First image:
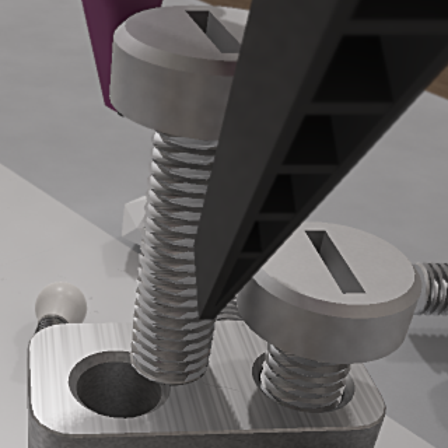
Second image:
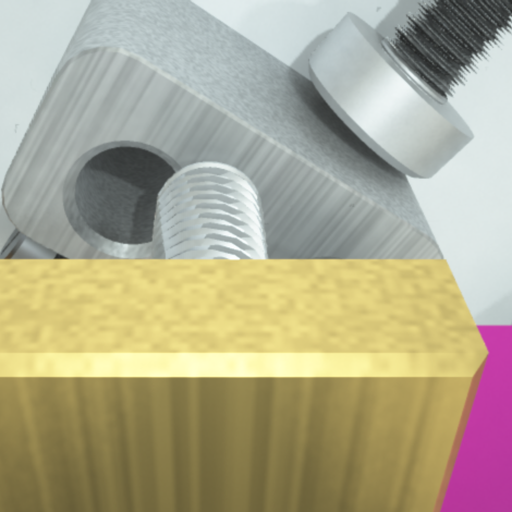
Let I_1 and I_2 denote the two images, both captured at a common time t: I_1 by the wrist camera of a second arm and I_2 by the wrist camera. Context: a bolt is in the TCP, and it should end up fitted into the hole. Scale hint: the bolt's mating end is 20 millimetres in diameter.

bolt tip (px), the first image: (168, 361)
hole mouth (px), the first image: (119, 382)
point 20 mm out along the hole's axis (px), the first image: (125, 315)
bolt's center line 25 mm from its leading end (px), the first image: (180, 277)
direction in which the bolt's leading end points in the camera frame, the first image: [-0.04, 0.81, 0.59]
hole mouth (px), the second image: (128, 202)
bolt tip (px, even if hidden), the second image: (209, 207)
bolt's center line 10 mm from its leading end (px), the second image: (209, 235)
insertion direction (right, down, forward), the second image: [0.00, -0.61, 0.79]
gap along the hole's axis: 0.3 mm
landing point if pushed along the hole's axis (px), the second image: (209, 206)
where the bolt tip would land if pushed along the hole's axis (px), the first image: (168, 361)
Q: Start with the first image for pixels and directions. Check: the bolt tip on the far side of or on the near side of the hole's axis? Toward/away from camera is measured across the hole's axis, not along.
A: far side
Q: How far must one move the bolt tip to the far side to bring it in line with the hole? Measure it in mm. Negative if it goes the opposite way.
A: -9.9
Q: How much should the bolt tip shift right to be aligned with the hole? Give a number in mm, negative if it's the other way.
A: -11.3
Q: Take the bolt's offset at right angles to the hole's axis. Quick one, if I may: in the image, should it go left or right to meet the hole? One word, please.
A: left
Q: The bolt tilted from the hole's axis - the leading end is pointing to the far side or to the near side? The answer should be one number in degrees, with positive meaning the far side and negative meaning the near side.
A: 0
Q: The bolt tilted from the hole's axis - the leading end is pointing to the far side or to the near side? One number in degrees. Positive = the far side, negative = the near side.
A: 0
